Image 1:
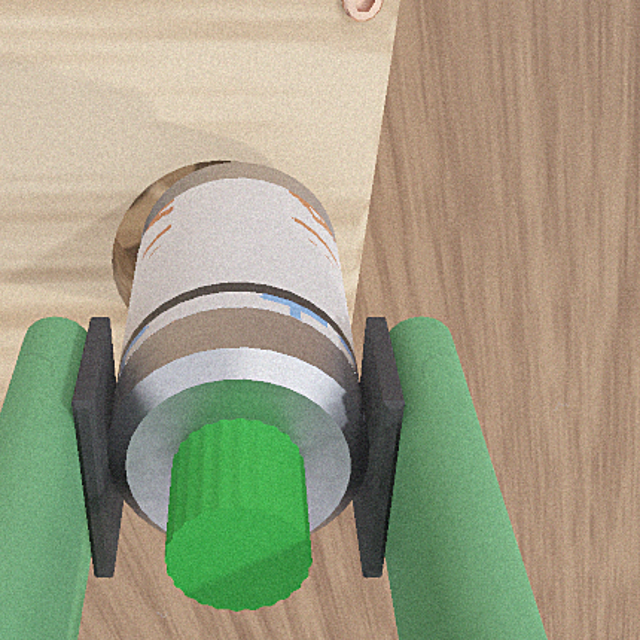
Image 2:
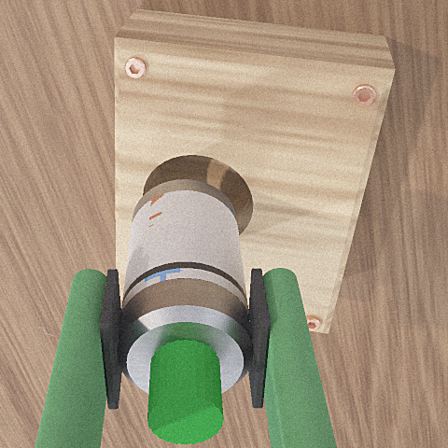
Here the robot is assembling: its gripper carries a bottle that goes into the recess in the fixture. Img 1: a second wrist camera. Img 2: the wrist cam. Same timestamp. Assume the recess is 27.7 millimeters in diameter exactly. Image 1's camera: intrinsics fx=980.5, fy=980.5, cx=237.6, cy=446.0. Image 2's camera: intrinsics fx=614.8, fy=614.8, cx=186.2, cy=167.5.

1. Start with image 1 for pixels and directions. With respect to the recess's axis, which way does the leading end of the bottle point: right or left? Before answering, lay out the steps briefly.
Leading end at (238, 249)
50 mm back along its center line: (238, 504)
If it were straight, that would be at (332, 497)
The difference has a component of 90.9 px left
At about 10.86 px/mm, that's 90.9 / 10.86 = 8.4 mm
Its rear end leans asin(8.4 / 50) = 10° that way, so its leading end points right
=> right
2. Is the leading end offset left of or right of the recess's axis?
right
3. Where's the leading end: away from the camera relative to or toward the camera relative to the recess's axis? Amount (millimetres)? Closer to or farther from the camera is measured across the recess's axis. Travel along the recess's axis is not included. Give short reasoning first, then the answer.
Image 1: leading end at (238, 249), recess at (214, 259)
Image 2: leading end at (184, 218), recess at (197, 203)
Let g be the gap along the axis, d the offset away from image 1's camera, and s the offset to the right in image 1
s ≈ 3.4 mm
In image 1 it looks -0.2 mm out along the axis: 0.48 g + 0.87 d - 0.02 s = -0.2
In image 2 it looks 4.5 mm out along the axis: 0.58 g - 0.71 d + 0.4 s = 4.5
Solving: g = 3.1 mm, d = -1.9 mm
=> toward, 1.9 mm
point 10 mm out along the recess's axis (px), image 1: (226, 295)
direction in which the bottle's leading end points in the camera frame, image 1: [0.00, -0.63, 0.78]
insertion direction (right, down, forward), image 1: [-0.17, -0.61, 0.77]
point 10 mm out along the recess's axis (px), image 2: (190, 227)
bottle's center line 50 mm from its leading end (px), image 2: (185, 385)
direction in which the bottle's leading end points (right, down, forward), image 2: [-0.01, -0.52, 0.85]
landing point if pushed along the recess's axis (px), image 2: (186, 211)
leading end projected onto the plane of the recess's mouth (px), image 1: (234, 238)
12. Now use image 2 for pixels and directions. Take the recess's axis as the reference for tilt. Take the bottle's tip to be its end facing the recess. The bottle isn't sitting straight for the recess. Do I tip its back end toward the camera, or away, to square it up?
Away
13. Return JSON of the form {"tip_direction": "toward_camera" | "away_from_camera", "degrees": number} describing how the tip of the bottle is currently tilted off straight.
{"tip_direction": "away_from_camera", "degrees": 2}
